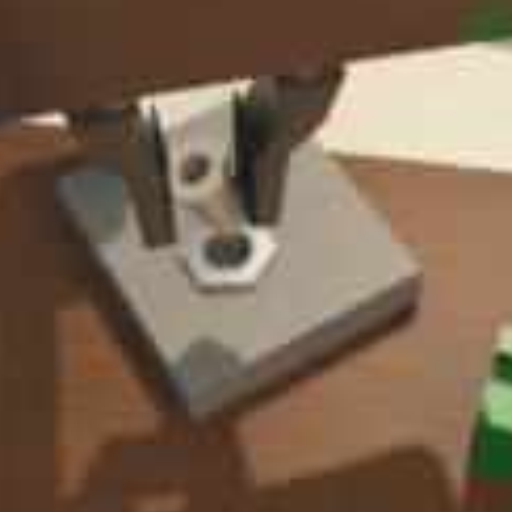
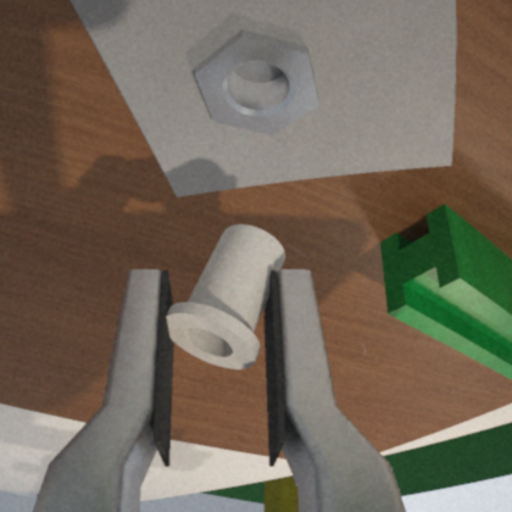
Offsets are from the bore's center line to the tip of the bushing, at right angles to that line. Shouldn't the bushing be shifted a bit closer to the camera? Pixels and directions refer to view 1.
No
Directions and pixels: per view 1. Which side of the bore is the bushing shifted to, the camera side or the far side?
The camera side, 11.5 mm.
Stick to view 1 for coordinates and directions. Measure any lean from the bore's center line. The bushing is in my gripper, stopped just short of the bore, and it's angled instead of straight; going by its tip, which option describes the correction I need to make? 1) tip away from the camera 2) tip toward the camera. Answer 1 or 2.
2
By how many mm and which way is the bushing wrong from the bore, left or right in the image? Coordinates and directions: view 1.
1.6 mm right
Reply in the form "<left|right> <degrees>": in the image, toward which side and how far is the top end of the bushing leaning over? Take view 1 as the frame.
left 19
